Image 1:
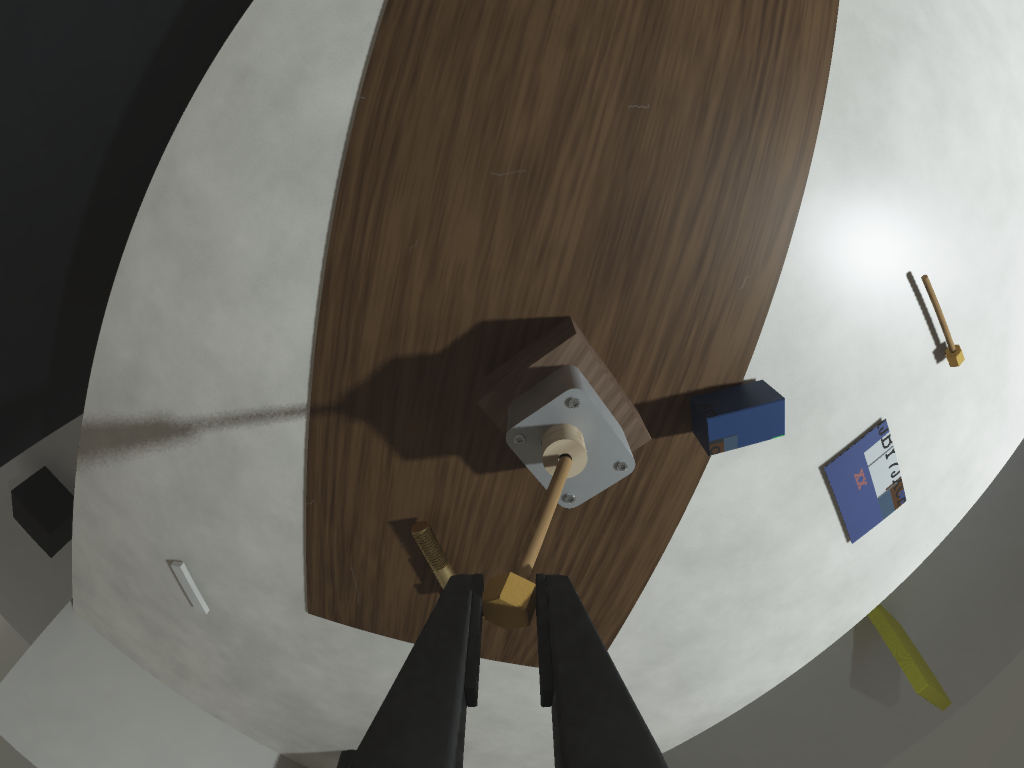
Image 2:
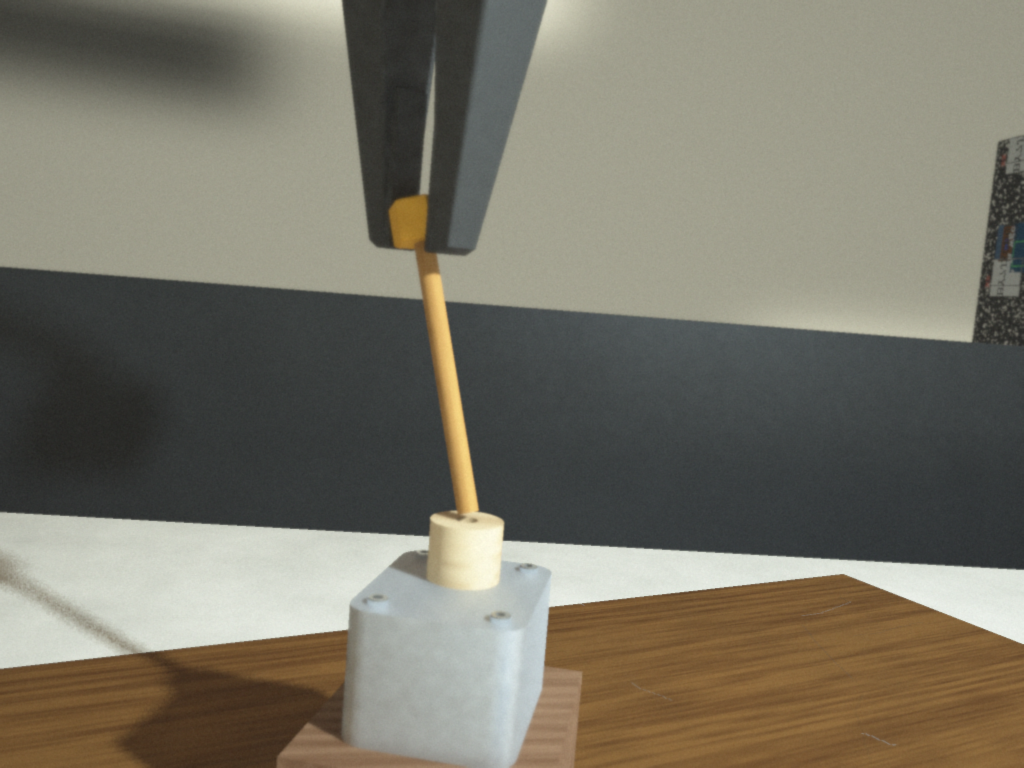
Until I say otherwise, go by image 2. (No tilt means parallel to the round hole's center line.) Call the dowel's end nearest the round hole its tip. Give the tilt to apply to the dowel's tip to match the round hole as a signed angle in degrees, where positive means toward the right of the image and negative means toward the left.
-13.6°
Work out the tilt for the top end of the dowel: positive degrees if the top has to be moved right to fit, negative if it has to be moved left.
+13.6°
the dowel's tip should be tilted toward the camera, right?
no
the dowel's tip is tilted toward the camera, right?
yes
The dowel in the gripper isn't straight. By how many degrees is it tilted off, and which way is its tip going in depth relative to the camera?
8.8°, tip toward the camera
